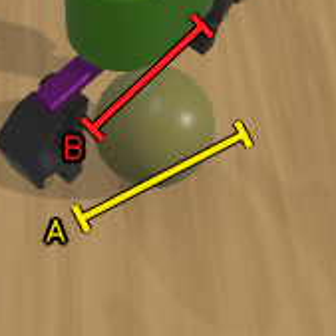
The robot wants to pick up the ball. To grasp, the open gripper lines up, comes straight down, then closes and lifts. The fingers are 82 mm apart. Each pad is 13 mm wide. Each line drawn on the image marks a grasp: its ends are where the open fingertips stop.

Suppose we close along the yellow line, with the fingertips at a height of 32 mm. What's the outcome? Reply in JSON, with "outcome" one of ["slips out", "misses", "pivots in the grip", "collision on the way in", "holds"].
{"outcome": "slips out"}
